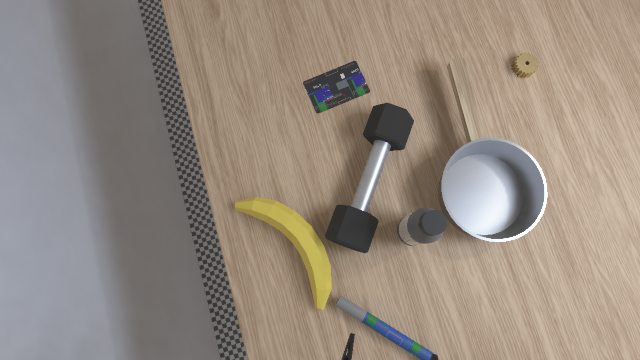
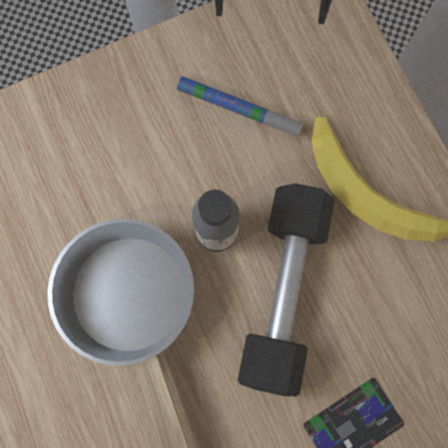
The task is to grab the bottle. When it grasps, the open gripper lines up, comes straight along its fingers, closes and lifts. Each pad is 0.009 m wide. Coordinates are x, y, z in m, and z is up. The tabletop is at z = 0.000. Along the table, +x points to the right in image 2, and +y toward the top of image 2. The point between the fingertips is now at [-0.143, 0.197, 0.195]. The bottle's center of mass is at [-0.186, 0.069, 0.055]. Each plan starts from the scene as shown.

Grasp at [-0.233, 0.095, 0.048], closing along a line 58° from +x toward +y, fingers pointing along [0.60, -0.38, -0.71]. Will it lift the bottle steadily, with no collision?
No.

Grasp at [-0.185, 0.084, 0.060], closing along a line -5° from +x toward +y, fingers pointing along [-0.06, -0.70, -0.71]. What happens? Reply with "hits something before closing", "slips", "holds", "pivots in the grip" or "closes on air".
slips

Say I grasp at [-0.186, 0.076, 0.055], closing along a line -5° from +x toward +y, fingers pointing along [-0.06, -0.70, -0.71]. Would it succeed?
Yes.

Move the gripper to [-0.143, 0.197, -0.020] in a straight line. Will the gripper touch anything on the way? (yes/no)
yes

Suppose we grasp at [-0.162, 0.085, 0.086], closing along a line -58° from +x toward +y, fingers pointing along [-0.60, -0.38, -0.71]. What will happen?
The fingers miss it, and close on air.

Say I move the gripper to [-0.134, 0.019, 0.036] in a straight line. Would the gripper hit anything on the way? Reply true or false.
true

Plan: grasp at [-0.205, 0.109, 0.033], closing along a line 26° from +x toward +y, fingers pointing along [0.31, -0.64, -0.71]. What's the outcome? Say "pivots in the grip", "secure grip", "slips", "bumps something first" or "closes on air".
closes on air

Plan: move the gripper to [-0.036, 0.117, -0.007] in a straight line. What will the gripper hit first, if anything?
The banana

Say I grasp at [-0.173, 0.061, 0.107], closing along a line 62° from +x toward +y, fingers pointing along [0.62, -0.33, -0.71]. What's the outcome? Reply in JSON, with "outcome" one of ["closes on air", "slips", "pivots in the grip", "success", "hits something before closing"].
{"outcome": "success"}

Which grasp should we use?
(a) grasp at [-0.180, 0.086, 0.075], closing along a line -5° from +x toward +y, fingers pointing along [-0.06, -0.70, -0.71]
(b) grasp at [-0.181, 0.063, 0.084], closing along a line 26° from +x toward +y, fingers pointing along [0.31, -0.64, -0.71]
(b)
